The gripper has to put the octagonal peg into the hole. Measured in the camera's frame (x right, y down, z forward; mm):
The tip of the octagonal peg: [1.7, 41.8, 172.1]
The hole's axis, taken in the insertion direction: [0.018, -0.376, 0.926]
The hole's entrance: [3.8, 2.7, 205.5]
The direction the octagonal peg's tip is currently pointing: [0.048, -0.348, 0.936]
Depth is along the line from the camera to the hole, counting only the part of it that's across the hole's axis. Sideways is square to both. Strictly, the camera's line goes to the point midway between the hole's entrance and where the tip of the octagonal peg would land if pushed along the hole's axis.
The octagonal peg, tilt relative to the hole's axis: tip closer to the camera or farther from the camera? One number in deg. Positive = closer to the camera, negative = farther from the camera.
-2
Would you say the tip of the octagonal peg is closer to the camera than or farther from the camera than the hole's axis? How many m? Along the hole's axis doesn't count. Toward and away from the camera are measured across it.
Farther, 0.0236 m
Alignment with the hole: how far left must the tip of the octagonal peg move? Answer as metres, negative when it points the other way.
-0.0012
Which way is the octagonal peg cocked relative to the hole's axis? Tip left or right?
Right
